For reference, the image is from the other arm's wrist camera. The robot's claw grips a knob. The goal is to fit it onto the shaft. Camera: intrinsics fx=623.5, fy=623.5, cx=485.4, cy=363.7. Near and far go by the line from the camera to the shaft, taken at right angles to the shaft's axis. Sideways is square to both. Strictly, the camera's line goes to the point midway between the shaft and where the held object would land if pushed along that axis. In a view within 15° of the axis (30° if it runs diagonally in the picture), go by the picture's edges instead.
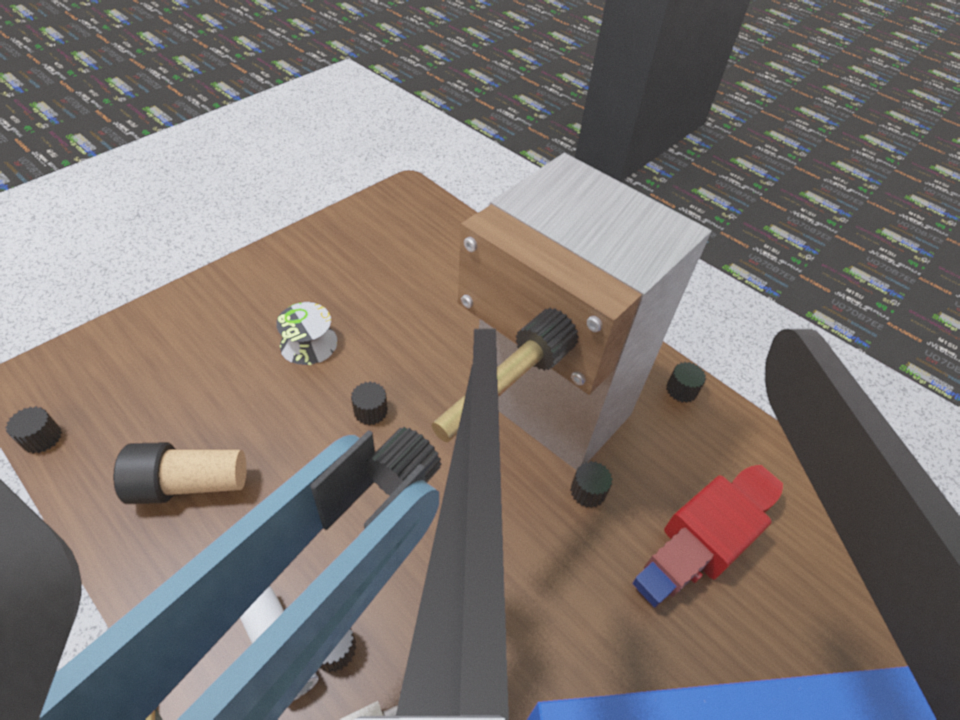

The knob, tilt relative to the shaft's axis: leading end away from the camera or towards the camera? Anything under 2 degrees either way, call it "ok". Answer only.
Away
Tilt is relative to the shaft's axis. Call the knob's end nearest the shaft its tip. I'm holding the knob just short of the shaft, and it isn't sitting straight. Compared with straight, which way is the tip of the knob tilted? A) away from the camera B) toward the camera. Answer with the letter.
A
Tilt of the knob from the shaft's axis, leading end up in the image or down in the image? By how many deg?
4 degrees up
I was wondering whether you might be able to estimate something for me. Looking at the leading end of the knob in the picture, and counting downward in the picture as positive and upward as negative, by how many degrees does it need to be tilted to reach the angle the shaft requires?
+4°
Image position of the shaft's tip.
(440, 432)
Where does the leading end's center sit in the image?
(419, 448)
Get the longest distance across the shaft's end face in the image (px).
25
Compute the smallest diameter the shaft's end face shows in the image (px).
10
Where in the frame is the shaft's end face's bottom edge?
(448, 442)
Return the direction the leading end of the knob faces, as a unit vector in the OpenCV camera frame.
[0.58, -0.58, 0.57]
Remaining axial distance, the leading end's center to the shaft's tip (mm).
8.3 mm
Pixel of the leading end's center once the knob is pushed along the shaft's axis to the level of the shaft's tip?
(439, 430)
